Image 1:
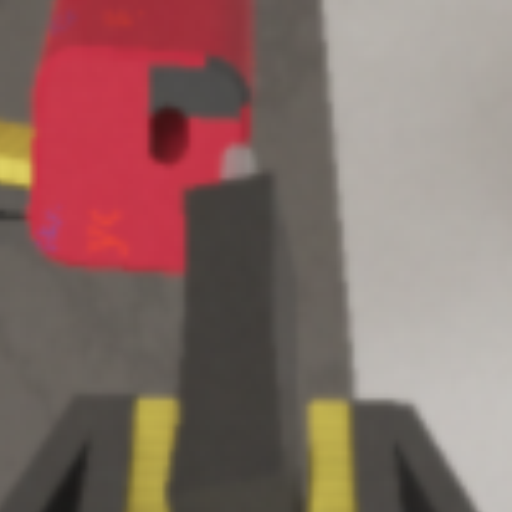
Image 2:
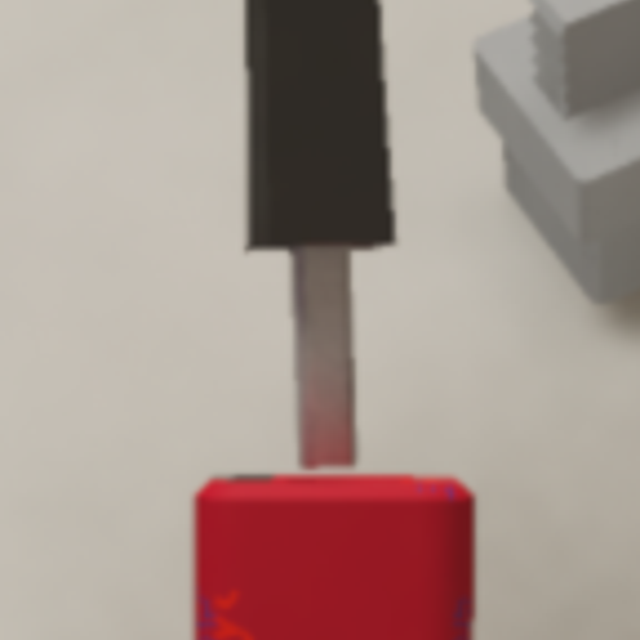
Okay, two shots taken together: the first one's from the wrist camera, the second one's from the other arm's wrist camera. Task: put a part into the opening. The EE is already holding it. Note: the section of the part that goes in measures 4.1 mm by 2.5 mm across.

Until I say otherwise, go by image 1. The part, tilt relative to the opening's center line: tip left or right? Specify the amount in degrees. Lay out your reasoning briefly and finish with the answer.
Tip at (240, 169)
50 mm back along its center line: (240, 458)
If it were straight, that would be at (233, 484)
The difference has a component of 5.5 px right
At about 17.8 px/mm, that's 5.5 / 17.8 = 0.3 mm
Its tail end leans asin(0.3 / 50) = 0° that way
Answer: 0°
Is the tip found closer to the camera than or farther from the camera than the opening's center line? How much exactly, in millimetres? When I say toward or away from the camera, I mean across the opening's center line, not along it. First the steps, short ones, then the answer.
Image 1: tip at (240, 169), opening at (168, 135)
Image 2: tip at (327, 467), opening at (295, 478)
Let g be the gap along the axis, d the offset away from image 1's camera, and s the offset to the right in image 1
s ≈ 5.4 mm
In image 1 it looks 1.9 mm out along the axis: 0.34 g + 0.94 d - 0.04 s = 1.9
In image 2 it looks 0.7 mm out along the axis: 1.0 g + 0.05 s = 0.7
Solving: g = 0.4 mm, d = 2.1 mm
Answer: Farther, 2.1 mm
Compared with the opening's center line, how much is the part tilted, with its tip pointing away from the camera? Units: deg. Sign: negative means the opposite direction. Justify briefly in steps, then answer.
If it were straight, the part would be seen about 21° from end-on
It's seen about 19° from end-on
Its tail end leans 21 - 19 = 2° closer to the camera, so its tip points farther from the camera
Answer: +2
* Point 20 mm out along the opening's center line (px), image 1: (158, 238)
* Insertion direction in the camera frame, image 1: [-0.02, -0.40, 0.92]
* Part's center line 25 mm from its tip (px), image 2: (314, 84)
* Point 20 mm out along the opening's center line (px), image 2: (294, 161)
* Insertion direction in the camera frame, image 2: [0.00, 0.99, 0.12]
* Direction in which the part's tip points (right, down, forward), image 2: [0.03, 0.99, 0.12]
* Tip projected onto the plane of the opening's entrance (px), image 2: (327, 475)
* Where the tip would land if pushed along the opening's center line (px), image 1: (240, 167)
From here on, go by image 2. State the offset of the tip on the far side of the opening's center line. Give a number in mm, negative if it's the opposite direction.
+5.4
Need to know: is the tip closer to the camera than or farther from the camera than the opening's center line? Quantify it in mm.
Farther, 5.4 mm
